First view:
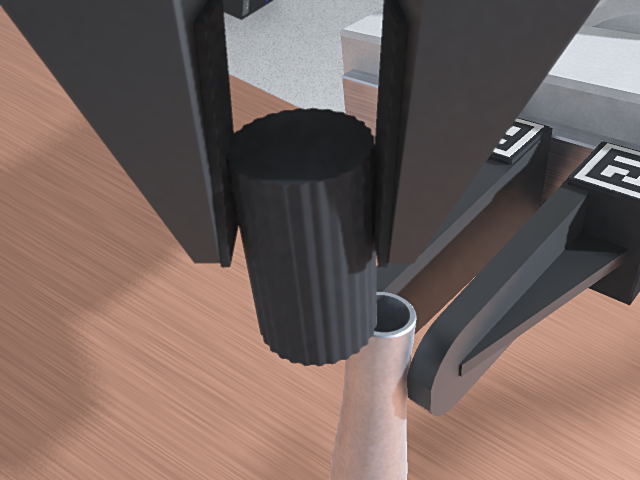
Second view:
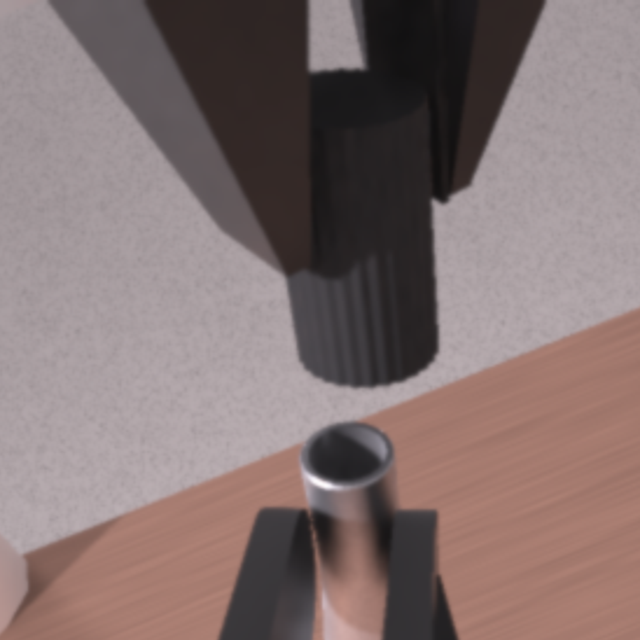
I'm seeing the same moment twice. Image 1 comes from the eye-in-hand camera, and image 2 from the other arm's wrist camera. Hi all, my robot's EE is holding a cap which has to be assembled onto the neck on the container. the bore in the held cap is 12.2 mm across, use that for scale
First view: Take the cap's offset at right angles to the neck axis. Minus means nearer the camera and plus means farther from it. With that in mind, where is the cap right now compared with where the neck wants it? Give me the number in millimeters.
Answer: -8.0 mm
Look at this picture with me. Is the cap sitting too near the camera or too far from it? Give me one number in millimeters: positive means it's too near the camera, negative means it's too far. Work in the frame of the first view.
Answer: +8.0 mm
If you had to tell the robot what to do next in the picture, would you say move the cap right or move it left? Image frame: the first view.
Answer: I'd say move it right.
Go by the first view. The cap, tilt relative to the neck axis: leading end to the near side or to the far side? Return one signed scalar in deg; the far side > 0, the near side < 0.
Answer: 6
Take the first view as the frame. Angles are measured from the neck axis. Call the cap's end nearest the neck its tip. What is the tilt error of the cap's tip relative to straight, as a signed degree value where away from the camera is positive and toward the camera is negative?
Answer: +6°
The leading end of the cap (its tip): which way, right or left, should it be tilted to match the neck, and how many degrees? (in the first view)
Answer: Left, 4°
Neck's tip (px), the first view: (381,312)
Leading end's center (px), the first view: (317,319)
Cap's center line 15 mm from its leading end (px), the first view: (309,235)
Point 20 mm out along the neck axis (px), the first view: (390,200)
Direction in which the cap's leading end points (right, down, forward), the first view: [0.07, 0.77, 0.64]
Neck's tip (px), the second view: (347,453)
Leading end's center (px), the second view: (369,348)
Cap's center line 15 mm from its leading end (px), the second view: (356,225)
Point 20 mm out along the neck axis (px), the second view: (325,306)
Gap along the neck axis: 0.51 cm
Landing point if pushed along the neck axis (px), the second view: (373,382)
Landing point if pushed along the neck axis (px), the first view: (317,346)
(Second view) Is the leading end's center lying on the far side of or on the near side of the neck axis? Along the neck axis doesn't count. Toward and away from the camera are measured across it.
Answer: Far side
